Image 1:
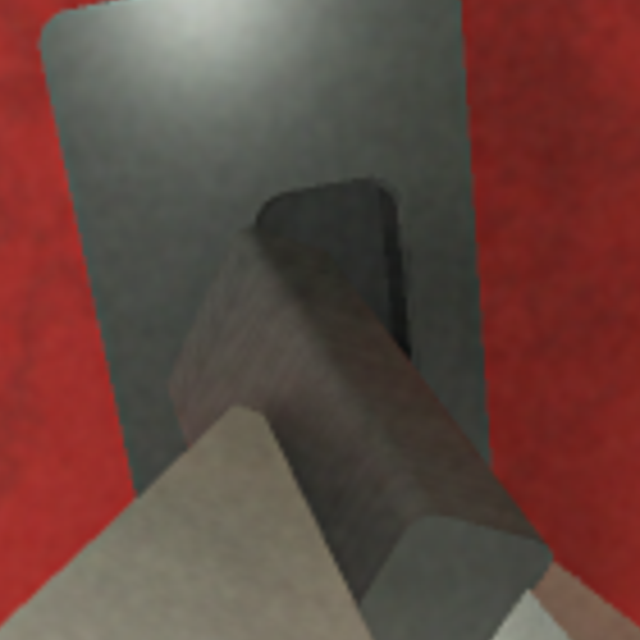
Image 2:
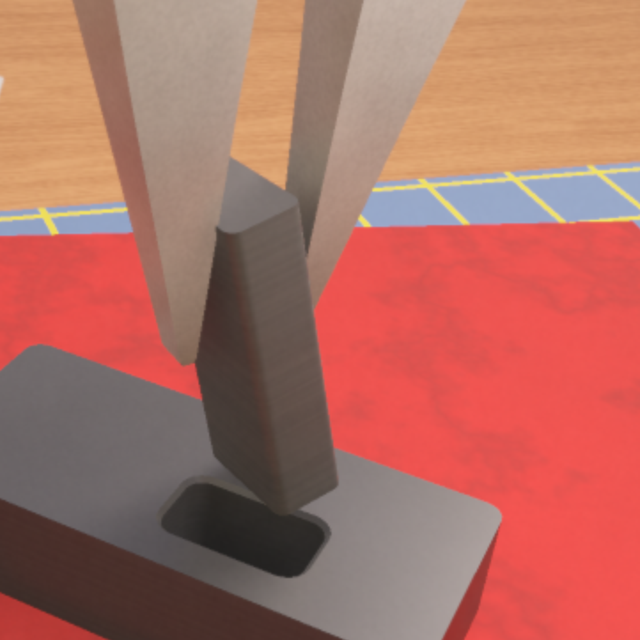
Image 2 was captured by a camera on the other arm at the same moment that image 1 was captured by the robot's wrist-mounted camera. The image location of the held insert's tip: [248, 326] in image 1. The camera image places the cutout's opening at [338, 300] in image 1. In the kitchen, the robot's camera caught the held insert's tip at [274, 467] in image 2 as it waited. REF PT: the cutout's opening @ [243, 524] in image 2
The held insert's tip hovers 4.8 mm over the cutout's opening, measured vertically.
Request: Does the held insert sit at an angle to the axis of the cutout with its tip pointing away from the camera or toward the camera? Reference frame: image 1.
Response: toward
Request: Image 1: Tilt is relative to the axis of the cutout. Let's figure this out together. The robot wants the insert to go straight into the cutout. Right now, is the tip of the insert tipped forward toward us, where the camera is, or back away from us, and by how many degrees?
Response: Forward toward us, 13 degrees.
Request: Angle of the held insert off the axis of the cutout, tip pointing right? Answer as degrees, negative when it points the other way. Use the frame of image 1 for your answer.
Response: -8
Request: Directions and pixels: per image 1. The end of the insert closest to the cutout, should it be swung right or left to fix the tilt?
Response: It should be swung right.
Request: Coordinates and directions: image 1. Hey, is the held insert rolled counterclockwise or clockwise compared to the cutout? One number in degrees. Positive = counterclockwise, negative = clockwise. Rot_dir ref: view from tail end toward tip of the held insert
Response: -32
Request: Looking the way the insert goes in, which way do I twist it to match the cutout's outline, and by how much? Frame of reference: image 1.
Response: Counterclockwise, 32°
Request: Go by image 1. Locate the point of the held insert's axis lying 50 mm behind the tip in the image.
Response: [400, 615]
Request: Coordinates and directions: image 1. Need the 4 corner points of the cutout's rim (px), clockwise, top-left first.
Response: [256, 205], [395, 179], [415, 390], [286, 411]
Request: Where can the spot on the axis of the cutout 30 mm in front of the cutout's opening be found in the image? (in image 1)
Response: [375, 387]
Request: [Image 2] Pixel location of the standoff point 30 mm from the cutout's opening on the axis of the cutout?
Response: [265, 370]
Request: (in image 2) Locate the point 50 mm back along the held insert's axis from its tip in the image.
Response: [229, 210]
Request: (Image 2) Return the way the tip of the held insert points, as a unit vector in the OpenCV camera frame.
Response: [0.19, 0.81, 0.55]
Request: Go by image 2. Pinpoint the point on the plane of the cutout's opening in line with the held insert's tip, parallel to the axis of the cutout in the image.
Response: [271, 490]
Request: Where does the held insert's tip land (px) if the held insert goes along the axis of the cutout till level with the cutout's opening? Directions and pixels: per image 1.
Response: [246, 314]
